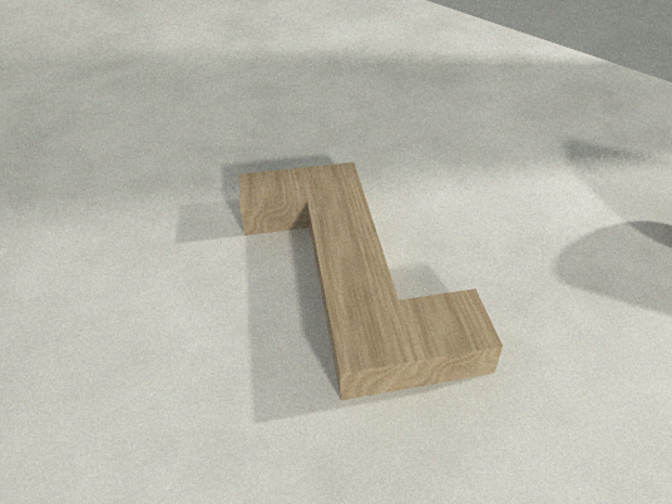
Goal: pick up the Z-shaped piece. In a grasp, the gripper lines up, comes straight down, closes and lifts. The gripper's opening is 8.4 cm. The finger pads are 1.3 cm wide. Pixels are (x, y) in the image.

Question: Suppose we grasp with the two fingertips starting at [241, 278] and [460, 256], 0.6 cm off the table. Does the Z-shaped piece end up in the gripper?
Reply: Yes
